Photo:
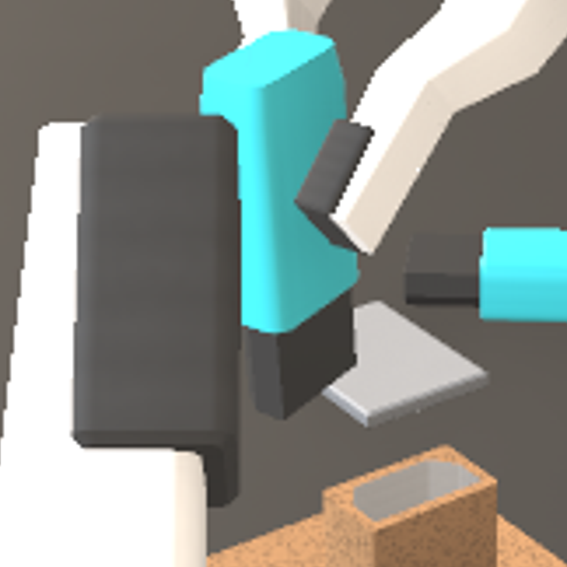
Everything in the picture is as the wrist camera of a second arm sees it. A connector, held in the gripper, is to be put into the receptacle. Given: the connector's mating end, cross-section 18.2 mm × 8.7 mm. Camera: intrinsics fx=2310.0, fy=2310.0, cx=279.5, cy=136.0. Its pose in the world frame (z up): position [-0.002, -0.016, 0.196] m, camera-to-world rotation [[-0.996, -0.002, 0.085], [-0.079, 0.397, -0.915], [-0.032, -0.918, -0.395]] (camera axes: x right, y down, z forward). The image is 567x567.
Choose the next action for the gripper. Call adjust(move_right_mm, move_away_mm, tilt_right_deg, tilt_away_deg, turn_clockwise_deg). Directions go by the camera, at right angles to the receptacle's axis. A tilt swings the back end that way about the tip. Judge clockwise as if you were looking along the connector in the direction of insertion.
adjust(16.1, -20.3, 3, 2, 19)
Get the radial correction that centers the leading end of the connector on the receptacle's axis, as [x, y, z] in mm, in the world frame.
[-17.3, 19.3, 0.0]
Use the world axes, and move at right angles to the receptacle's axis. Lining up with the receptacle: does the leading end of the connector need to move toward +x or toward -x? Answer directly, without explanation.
-x
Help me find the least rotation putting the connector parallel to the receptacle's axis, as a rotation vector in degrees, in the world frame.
[3, -2, 0]
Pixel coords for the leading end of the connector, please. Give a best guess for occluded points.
[298, 385]
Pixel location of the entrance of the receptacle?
[410, 486]
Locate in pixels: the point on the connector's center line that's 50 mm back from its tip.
[271, 84]
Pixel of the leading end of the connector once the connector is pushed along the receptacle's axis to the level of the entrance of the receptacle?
[299, 417]
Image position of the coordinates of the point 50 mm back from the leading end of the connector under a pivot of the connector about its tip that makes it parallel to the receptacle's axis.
[288, 77]
